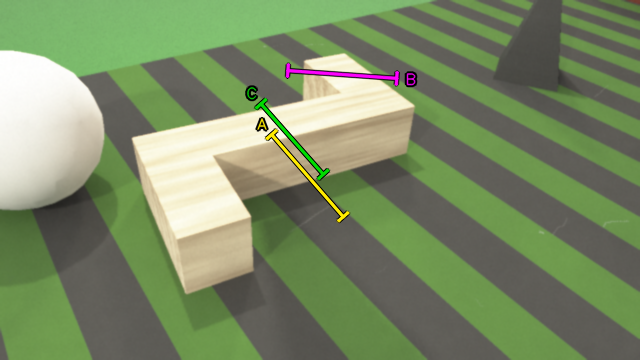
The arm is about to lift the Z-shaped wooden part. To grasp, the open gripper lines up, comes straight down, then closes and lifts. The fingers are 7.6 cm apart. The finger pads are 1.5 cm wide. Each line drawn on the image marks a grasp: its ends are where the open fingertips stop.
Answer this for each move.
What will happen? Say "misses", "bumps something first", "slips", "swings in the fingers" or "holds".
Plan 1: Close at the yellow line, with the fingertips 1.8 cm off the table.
bumps something first
